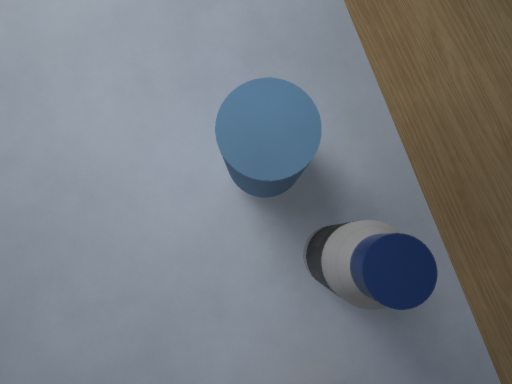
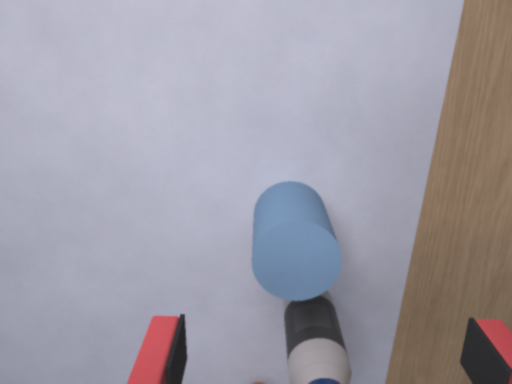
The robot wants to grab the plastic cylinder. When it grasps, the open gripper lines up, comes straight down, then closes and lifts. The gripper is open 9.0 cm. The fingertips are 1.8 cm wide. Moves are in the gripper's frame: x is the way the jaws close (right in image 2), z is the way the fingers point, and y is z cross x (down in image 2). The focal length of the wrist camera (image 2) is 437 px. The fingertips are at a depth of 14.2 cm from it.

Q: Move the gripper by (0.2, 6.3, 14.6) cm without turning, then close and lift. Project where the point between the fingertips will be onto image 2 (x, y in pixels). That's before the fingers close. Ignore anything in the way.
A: (293, 274)

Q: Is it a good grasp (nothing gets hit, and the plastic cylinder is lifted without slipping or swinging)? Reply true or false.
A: false

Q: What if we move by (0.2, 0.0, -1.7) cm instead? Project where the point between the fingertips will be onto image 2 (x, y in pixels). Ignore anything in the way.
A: (339, 377)

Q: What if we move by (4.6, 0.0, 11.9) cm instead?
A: (375, 203)

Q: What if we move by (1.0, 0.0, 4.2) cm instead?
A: (334, 270)

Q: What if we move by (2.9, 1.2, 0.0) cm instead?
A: (410, 369)
